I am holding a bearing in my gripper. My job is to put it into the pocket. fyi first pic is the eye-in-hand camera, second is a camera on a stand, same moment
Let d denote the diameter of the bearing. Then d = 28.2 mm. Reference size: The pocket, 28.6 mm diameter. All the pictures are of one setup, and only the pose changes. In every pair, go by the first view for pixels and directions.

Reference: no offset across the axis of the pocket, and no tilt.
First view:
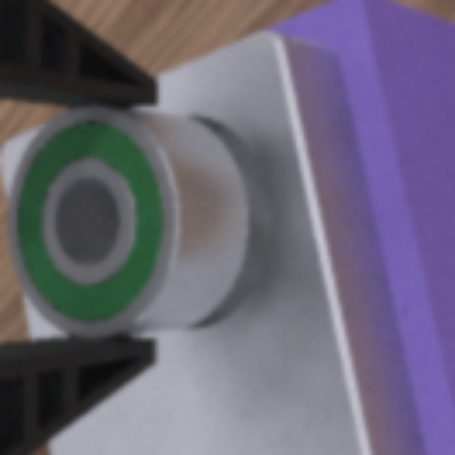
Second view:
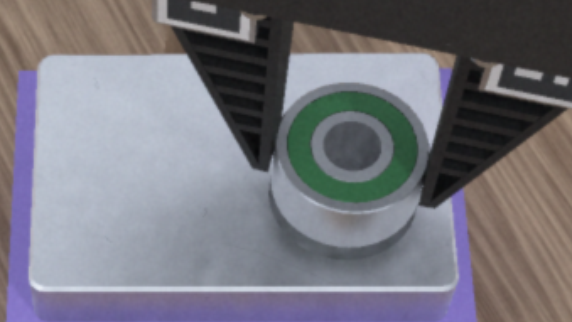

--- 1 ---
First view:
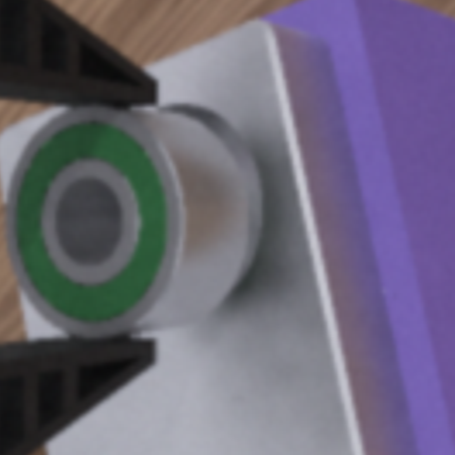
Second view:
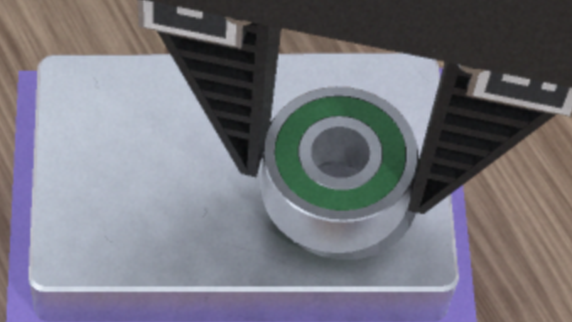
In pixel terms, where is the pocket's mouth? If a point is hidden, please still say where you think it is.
[176, 209]

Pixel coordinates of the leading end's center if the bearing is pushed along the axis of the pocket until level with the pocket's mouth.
[187, 221]

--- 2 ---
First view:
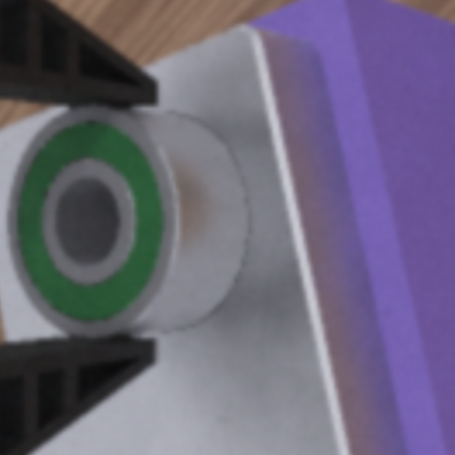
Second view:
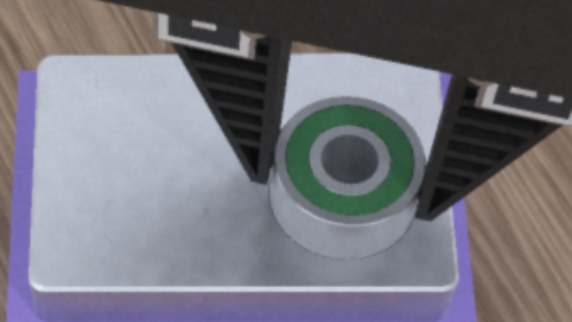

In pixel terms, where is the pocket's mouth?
[161, 221]

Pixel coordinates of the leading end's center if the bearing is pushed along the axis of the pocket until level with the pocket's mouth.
[162, 222]

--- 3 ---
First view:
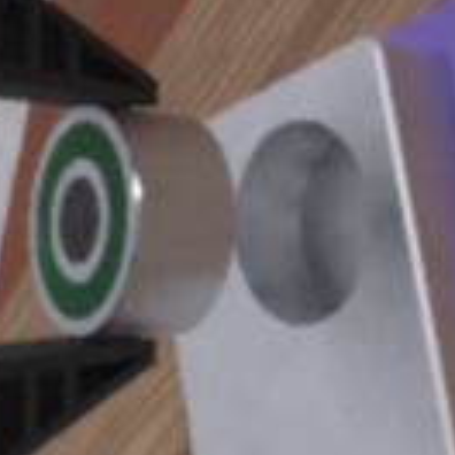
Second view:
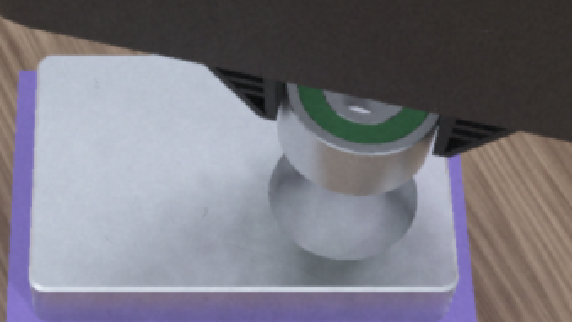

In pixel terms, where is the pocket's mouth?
[297, 222]

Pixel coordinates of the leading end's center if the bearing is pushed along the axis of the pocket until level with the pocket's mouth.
[284, 225]

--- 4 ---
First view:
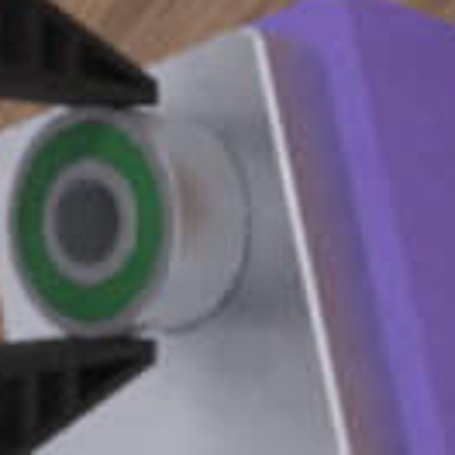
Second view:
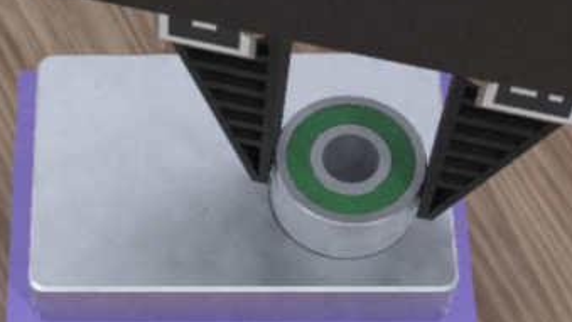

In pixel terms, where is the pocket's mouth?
[162, 223]

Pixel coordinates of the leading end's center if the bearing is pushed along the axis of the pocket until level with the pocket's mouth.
[162, 222]
